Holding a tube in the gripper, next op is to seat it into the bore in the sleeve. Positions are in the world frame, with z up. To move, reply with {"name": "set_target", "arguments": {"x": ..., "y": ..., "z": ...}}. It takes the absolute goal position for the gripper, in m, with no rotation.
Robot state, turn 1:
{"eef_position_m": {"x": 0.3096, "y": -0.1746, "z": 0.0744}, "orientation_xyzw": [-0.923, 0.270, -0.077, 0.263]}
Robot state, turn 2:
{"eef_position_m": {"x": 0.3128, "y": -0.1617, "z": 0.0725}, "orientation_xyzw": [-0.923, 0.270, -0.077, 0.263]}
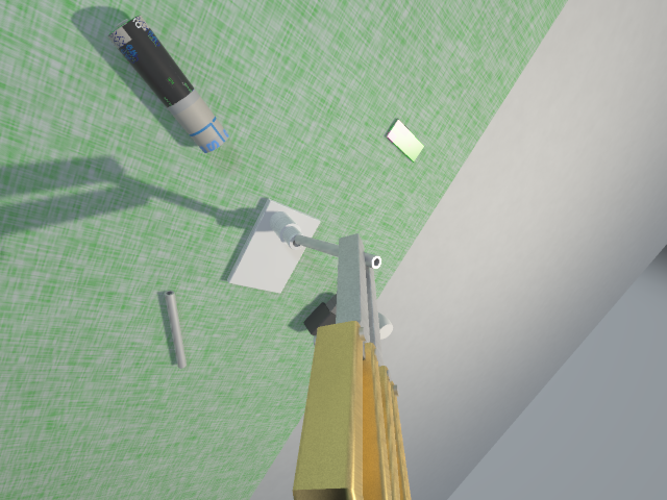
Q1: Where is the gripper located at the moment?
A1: {"x": 0.3128, "y": -0.1617, "z": 0.0725}

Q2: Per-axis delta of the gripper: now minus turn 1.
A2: {"x": 0.0032, "y": 0.0129, "z": -0.0019}
